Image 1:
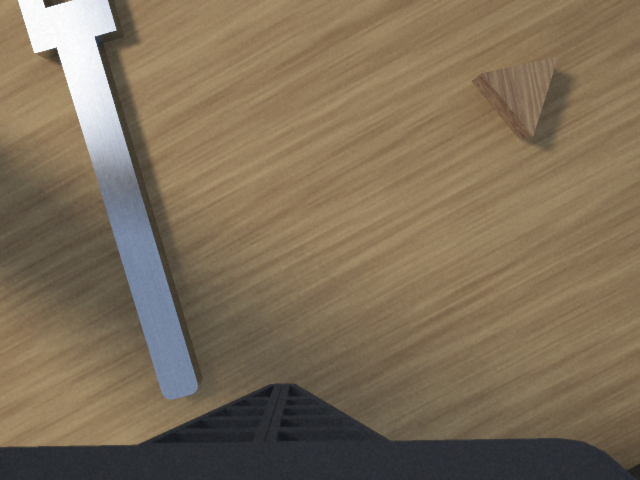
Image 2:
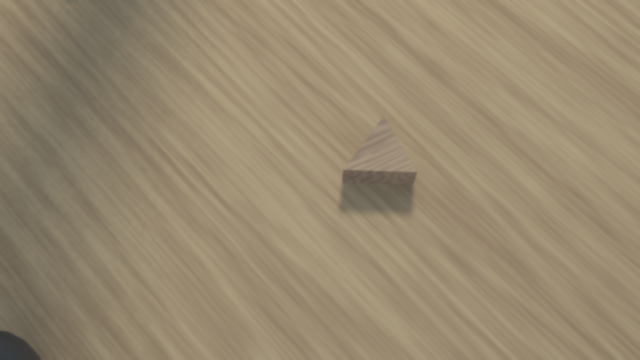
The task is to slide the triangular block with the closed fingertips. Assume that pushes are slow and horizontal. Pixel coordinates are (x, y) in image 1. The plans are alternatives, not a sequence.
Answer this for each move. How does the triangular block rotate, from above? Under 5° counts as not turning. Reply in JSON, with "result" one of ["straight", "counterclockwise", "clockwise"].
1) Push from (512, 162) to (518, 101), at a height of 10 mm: {"result": "counterclockwise"}
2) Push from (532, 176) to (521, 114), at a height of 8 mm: {"result": "straight"}
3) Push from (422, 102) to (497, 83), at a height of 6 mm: {"result": "clockwise"}
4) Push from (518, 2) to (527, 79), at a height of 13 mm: {"result": "clockwise"}
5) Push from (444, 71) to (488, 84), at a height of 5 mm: {"result": "straight"}
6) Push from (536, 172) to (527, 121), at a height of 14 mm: {"result": "straight"}
